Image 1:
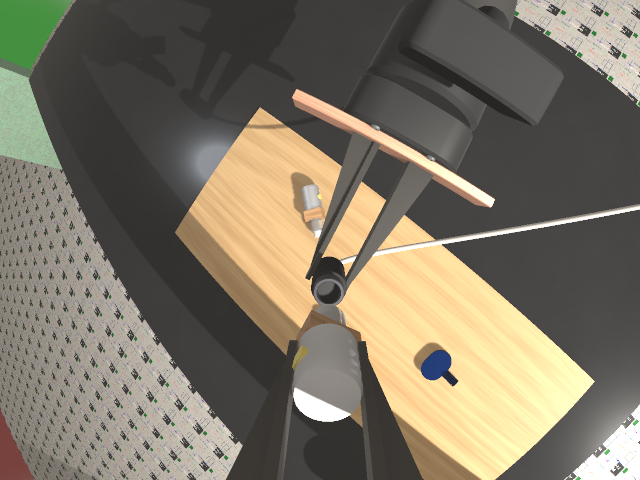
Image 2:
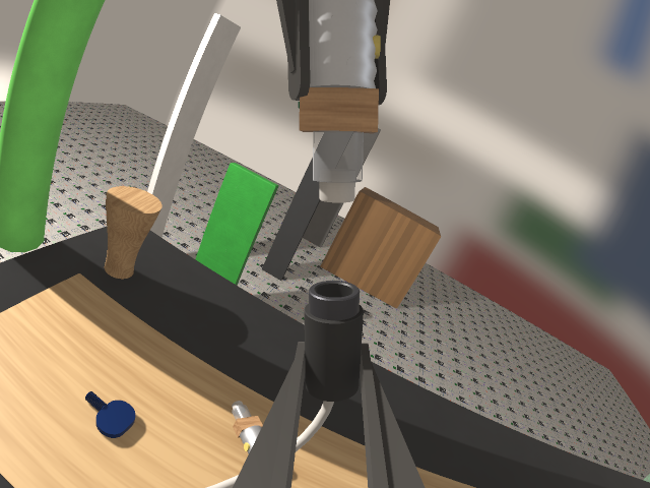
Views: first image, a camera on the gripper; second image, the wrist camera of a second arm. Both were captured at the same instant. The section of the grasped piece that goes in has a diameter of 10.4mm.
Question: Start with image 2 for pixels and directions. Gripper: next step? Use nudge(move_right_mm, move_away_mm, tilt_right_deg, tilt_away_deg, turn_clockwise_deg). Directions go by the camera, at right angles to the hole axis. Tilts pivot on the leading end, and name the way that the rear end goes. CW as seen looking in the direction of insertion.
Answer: nudge(-0.3, 0.5, 0, 0, 0)
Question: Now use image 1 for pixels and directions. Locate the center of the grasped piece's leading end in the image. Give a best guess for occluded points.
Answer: [328, 314]
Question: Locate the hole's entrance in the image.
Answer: [328, 293]
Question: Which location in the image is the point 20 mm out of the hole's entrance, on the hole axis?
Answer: [328, 308]
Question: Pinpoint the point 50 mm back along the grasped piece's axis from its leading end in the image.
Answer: [327, 378]
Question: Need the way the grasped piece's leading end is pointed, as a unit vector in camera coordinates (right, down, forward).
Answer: [0.01, -0.21, 0.98]
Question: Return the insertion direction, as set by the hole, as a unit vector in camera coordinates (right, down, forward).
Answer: [0.01, -0.21, 0.98]
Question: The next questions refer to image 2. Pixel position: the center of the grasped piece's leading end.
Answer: [337, 200]
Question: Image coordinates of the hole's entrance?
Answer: [334, 289]
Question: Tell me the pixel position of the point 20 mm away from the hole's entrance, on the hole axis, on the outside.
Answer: [335, 227]
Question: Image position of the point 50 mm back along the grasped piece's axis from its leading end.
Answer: [340, 31]
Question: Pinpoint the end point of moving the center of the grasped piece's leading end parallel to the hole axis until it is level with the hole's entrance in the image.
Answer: [335, 289]
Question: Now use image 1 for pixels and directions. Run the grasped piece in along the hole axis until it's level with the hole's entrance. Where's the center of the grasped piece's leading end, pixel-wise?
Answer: [328, 291]
